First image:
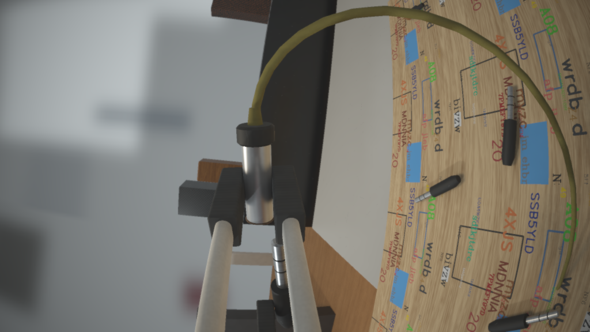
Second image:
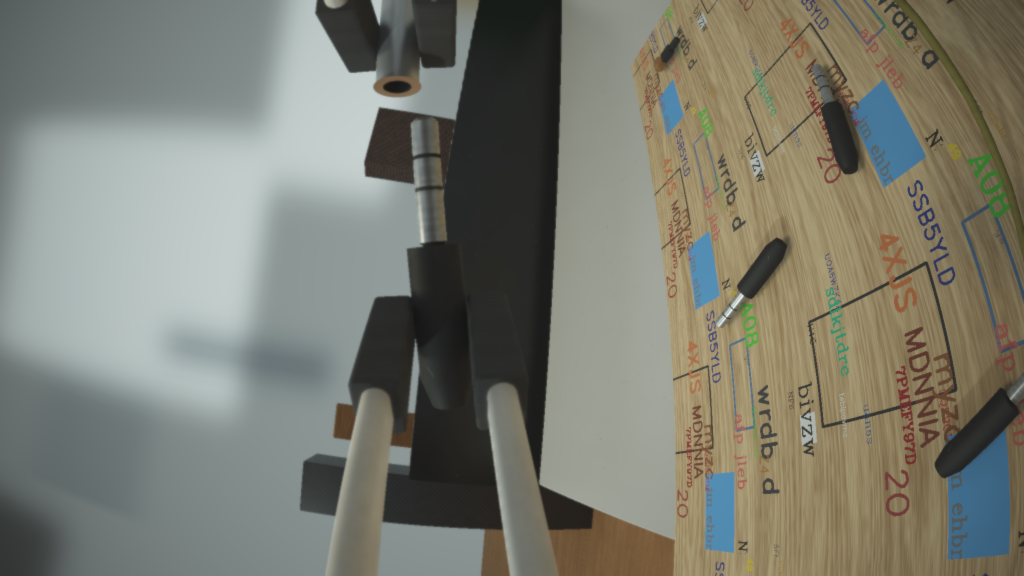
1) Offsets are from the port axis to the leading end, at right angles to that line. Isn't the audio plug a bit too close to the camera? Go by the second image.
Yes
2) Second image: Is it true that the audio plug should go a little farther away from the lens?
Yes
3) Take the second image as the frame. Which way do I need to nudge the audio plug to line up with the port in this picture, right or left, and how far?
Left, 6.7 mm
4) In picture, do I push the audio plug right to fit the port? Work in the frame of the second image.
No
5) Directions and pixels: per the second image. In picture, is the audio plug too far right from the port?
Yes
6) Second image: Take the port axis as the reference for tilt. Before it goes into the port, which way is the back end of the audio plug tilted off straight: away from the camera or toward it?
The back end is tilted 6° away from the camera.
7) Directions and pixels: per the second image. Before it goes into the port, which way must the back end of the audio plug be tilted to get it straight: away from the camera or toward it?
The back end must be tilted 6° toward the camera.
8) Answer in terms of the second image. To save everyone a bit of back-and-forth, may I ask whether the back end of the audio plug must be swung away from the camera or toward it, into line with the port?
Toward
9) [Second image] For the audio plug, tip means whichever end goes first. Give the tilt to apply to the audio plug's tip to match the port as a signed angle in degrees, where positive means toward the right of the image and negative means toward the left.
+4°
